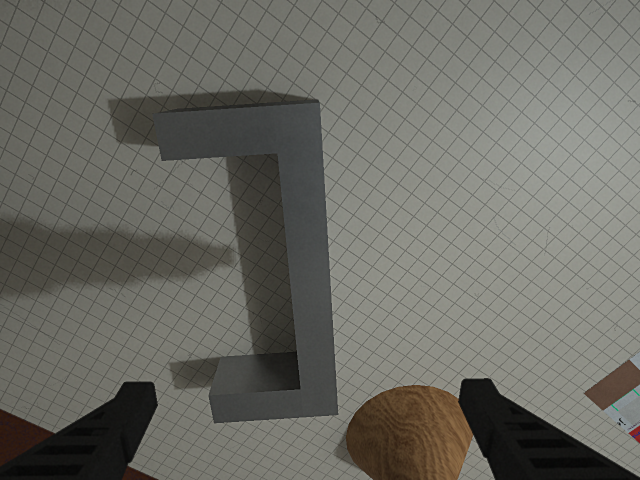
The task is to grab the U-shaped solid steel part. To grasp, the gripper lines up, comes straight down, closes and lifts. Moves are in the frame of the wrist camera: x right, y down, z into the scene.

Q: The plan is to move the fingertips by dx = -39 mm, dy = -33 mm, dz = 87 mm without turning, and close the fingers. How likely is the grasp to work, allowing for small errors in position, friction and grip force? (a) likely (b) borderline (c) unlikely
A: c

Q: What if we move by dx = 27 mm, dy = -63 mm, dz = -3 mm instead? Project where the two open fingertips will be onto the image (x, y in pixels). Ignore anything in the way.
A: [246, 176] and [554, 177]

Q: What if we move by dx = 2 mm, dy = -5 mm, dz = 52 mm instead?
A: [211, 336] and [423, 334]

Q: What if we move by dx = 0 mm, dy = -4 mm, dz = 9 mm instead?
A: [168, 371] and [449, 368]

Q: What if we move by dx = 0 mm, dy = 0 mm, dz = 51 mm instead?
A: [205, 347] and [418, 346]

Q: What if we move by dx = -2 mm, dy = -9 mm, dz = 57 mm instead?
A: [204, 323] and [411, 322]

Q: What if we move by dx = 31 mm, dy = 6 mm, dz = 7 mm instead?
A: [266, 405] and [549, 402]

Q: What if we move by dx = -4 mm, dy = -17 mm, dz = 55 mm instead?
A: [198, 306] and [407, 305]

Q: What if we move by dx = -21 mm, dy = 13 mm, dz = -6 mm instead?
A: [72, 448] and [391, 443]
